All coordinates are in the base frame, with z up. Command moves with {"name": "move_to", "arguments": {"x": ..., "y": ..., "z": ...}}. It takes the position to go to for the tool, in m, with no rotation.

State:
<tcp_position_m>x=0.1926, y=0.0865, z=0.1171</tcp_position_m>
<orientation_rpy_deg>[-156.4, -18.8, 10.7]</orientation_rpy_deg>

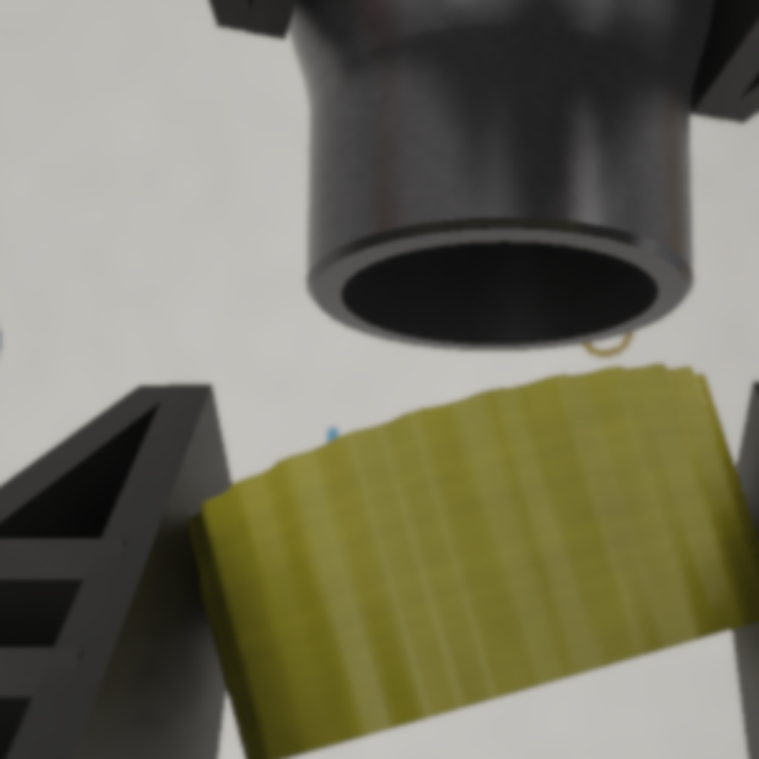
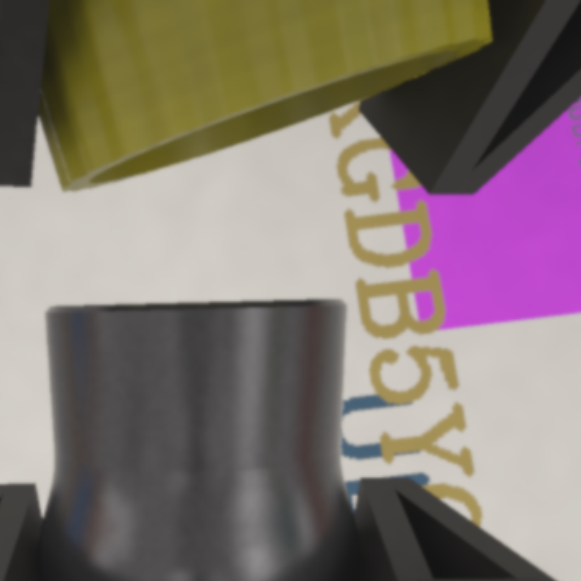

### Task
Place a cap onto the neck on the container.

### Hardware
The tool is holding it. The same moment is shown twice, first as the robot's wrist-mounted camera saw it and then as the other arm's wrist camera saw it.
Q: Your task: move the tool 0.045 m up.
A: {"name": "move_to", "arguments": {"x": 0.1926, "y": 0.0865, "z": 0.1621}}
